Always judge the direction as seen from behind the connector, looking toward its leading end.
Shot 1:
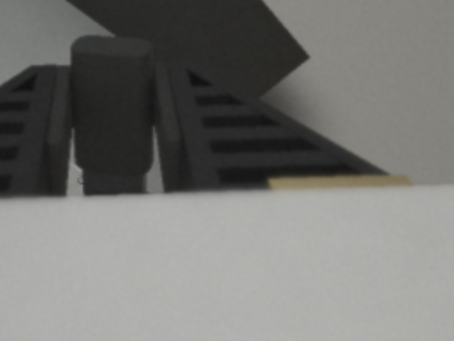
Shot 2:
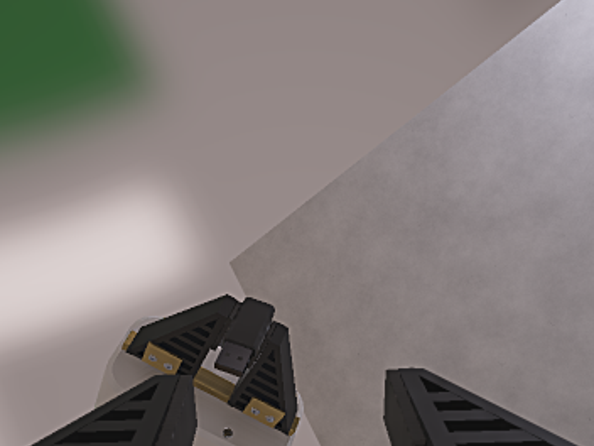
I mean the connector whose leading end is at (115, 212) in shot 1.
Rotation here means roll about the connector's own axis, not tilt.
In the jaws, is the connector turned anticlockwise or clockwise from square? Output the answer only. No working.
Clockwise
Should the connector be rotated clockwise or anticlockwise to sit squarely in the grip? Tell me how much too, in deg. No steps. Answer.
15 deg anticlockwise
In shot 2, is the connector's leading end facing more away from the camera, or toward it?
Toward
